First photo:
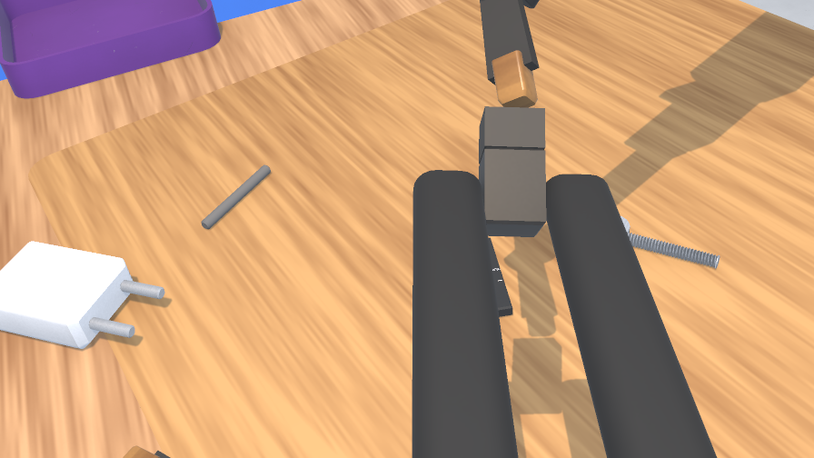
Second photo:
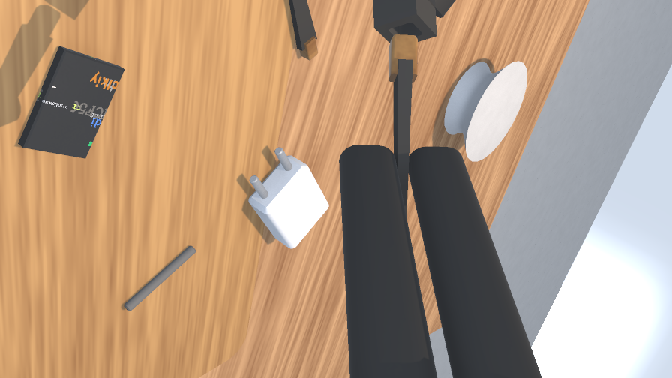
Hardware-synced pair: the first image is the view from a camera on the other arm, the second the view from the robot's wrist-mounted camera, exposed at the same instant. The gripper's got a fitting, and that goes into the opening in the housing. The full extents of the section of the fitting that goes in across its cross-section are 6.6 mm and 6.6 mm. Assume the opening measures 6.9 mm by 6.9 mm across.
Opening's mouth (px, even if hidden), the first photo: (510, 117)
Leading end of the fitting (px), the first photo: (518, 104)
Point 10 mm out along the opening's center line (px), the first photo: (510, 73)
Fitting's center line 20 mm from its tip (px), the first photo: (504, 22)
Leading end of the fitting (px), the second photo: (403, 39)
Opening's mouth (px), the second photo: (405, 32)
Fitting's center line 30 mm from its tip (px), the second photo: (401, 154)
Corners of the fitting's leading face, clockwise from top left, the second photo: (393, 34), (416, 35), (412, 43), (391, 42)
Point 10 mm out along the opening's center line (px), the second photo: (406, 66)
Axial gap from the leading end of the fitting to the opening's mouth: 3.0 mm
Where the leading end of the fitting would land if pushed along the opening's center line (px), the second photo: (403, 28)
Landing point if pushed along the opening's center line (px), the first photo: (518, 117)
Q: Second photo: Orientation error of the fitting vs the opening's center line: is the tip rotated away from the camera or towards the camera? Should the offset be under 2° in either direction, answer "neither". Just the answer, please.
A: Towards
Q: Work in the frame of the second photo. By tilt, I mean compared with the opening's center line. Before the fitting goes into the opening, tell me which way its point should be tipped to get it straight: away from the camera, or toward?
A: Away
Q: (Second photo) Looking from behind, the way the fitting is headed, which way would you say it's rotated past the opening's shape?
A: Clockwise.
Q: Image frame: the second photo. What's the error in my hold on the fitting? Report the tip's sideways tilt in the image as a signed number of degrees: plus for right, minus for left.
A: 3°
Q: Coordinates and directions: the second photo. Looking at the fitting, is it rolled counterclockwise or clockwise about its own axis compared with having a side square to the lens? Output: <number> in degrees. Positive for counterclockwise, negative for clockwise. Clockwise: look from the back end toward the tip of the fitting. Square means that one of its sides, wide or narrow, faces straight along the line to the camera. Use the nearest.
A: -7
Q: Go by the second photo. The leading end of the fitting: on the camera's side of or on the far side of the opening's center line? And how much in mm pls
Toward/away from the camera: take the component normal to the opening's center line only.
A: Camera's side, 1.5 mm
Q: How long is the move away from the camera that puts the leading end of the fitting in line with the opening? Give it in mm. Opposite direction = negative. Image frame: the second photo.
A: 1.5
